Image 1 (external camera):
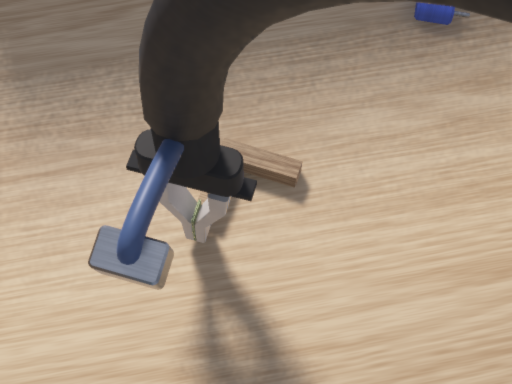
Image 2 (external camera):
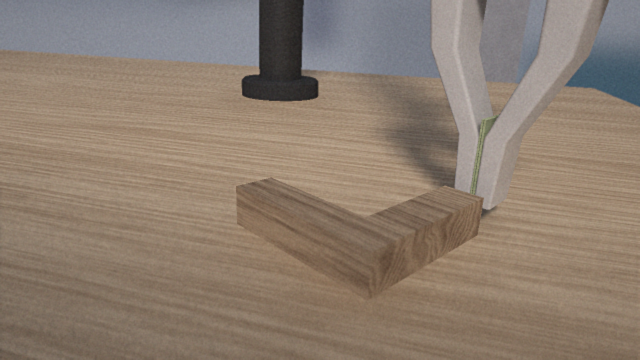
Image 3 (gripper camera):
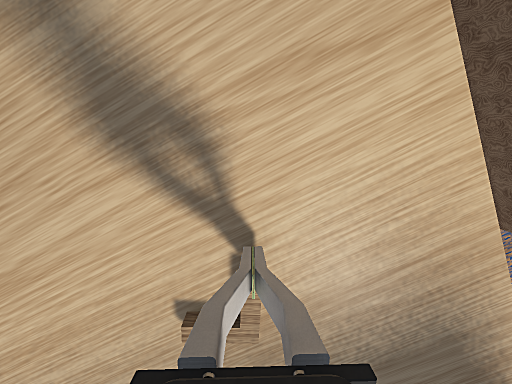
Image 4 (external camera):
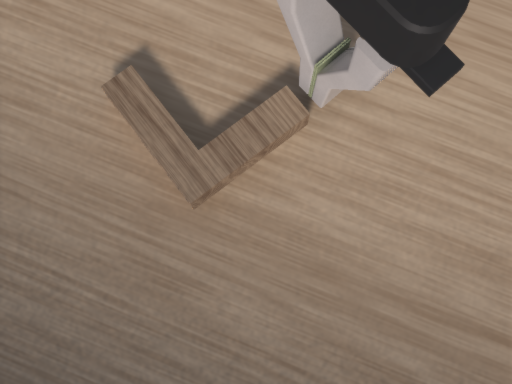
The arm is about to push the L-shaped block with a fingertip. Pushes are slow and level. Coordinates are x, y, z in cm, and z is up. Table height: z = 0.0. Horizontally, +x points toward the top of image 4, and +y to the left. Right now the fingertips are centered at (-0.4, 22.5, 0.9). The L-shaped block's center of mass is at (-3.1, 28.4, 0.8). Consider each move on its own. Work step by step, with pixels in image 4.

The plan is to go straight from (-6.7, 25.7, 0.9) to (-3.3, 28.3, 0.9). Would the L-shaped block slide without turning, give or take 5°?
Center of mass: (201, 137)
Path: (257, 209) to (203, 140)
The line of the push goes through the center of mass.
That leaves almost no lever to turn it.
Answer: Yes.

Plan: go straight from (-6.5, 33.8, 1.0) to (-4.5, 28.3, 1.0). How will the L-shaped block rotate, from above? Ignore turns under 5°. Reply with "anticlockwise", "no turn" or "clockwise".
Center of mass: (201, 137)
Path: (83, 206) to (202, 164)
Looking along the push, its line passes 1.3 cm right of the center of mass.
Pushing on the right turns it counterclockwise.
Answer: anticlockwise
